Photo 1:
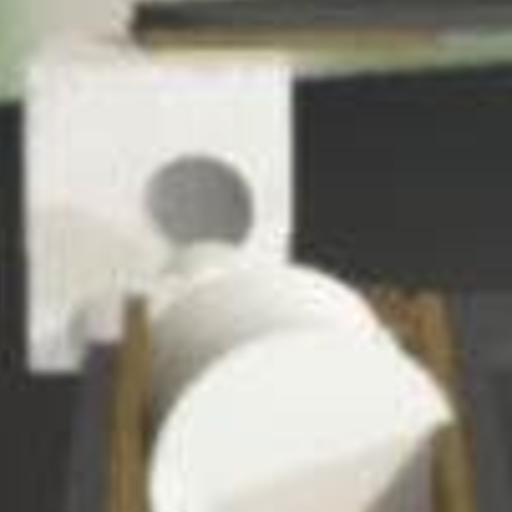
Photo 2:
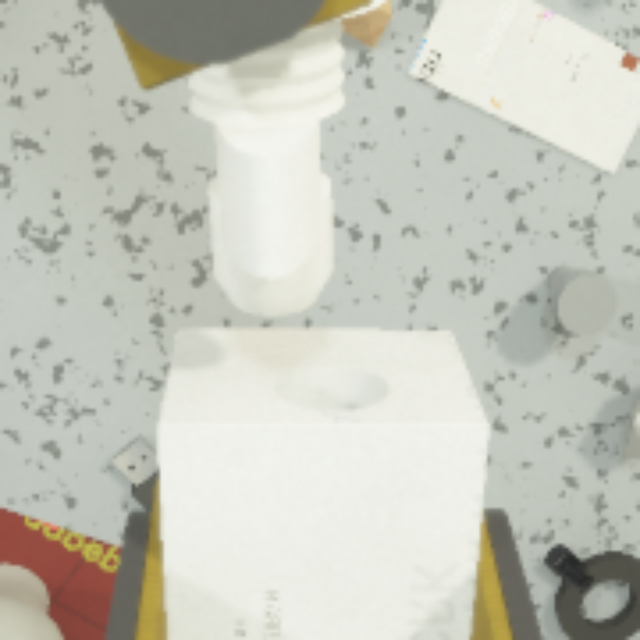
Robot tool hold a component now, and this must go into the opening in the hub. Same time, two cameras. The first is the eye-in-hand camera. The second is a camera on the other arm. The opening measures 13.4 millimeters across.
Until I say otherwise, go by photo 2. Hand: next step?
Tilt the component's tail end 10° farther from the camera, pivoting on its tip. Move the component 6.8 mm right and 1.0 mm farther from the camera. Then slide it straight in.

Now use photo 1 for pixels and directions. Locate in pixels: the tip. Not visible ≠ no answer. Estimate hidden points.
(202, 293)

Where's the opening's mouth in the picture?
(196, 211)

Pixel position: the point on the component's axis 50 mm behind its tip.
(298, 462)

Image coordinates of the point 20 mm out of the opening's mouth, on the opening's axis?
(193, 250)

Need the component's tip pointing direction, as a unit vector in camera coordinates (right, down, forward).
[-0.17, -0.16, 0.97]

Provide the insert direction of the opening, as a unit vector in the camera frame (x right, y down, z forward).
[0.00, -0.13, 0.99]

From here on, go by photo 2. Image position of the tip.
(273, 294)

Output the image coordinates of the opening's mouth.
(332, 387)

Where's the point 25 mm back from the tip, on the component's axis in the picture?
(266, 81)

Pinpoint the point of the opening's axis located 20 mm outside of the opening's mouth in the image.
(335, 220)

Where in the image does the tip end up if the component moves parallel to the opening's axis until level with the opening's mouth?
(273, 390)

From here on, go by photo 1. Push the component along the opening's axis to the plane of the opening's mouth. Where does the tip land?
(203, 268)

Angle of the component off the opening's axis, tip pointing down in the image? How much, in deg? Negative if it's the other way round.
-2
